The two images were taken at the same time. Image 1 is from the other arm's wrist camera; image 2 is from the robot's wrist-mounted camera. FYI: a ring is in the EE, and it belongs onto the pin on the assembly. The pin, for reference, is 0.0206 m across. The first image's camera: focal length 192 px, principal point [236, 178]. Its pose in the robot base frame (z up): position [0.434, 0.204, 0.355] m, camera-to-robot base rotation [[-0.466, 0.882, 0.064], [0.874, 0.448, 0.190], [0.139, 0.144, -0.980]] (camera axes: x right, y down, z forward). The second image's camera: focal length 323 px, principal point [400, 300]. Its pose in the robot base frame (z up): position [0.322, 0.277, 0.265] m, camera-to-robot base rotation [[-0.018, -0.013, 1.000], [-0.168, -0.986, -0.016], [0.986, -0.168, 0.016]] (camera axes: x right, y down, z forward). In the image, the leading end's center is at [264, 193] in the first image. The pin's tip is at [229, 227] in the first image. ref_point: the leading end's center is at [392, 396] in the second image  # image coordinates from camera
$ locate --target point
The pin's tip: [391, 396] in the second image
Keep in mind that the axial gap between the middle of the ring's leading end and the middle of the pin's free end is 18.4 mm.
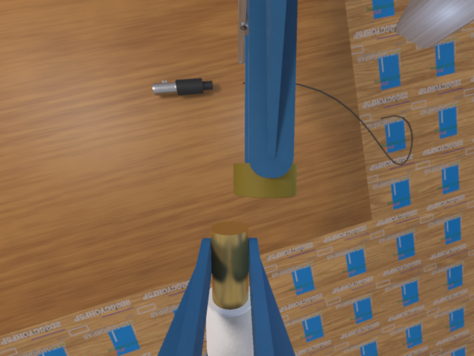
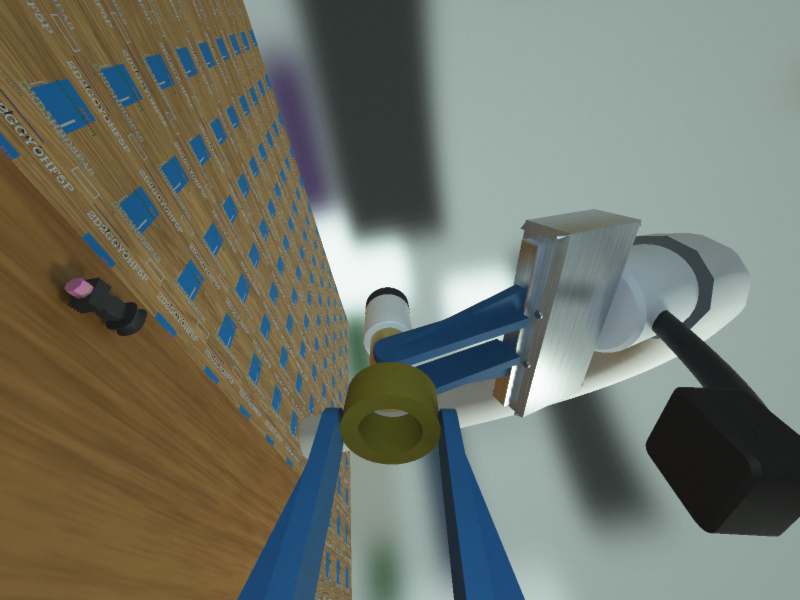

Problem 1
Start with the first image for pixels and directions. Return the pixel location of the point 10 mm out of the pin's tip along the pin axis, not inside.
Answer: [229, 209]

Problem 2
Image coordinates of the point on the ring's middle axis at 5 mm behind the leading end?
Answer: [264, 184]

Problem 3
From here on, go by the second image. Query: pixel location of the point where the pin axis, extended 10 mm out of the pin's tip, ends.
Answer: [392, 413]

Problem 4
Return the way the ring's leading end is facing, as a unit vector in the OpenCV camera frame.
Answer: [0.01, -0.47, 0.88]

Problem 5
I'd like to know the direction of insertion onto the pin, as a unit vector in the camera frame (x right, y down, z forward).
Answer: [-0.06, -0.48, 0.87]

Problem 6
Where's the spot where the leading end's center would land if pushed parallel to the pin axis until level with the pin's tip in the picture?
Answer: [390, 363]

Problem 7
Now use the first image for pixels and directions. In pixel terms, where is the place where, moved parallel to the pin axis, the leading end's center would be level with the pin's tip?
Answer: [263, 227]

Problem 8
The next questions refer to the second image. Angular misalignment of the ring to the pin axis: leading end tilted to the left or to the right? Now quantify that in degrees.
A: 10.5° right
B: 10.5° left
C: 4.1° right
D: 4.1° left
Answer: C

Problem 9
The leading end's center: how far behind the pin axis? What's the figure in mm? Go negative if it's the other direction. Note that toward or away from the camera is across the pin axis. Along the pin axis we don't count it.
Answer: -18.6

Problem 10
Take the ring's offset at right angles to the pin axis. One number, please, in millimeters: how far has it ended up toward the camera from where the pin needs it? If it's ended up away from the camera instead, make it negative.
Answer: +18.6 mm

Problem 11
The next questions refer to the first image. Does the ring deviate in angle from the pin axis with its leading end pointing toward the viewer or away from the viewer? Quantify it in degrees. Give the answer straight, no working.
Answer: toward, 4.1°

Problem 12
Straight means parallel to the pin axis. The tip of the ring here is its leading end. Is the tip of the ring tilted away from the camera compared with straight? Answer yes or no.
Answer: no
